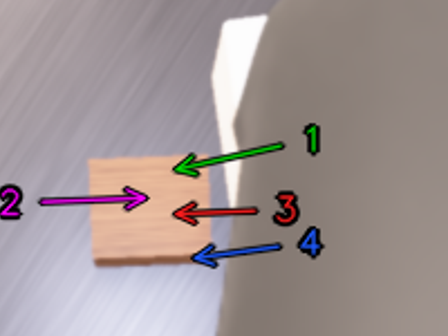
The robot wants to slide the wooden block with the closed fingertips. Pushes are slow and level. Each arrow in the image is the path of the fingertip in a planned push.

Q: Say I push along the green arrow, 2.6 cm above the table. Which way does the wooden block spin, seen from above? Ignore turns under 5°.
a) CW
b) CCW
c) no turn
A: b
